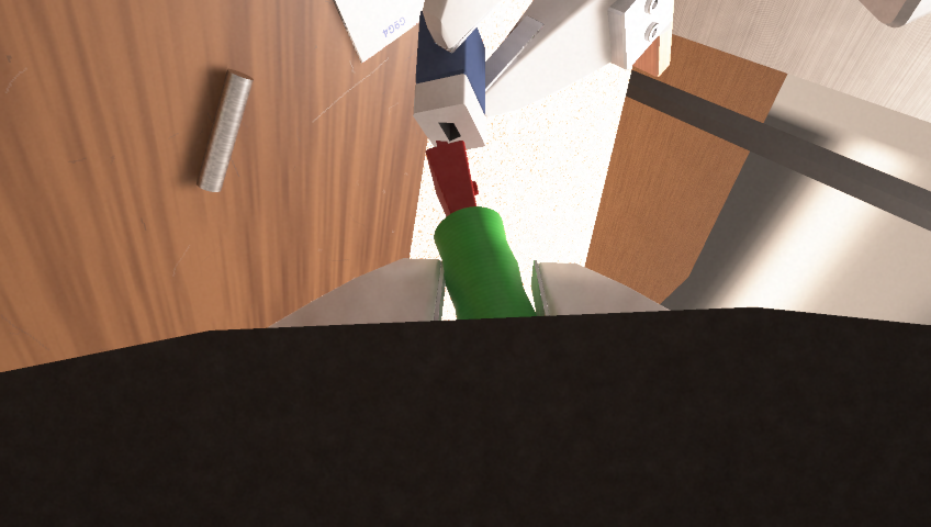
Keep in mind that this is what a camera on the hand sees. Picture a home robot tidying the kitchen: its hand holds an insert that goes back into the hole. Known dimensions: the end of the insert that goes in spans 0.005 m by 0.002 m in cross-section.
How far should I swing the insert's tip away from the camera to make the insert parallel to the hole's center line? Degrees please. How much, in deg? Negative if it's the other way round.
-12
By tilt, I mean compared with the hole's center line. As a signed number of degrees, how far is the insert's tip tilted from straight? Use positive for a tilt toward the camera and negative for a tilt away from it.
-12°
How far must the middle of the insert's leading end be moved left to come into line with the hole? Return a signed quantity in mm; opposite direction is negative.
-1
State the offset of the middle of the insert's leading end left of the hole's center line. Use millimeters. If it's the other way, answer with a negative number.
1
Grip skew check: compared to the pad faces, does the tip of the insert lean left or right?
left
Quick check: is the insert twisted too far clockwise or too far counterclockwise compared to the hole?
clockwise
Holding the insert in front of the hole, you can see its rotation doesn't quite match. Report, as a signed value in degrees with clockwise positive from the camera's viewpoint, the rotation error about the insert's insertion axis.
+13 degrees
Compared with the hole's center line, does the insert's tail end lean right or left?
right
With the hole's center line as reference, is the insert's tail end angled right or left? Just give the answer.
right
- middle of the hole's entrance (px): (450, 131)
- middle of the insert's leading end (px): (443, 149)
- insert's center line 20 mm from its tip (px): (471, 240)
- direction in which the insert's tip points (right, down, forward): [-0.25, -0.82, 0.52]
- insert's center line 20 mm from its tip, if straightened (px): (439, 255)
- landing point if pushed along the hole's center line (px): (443, 134)
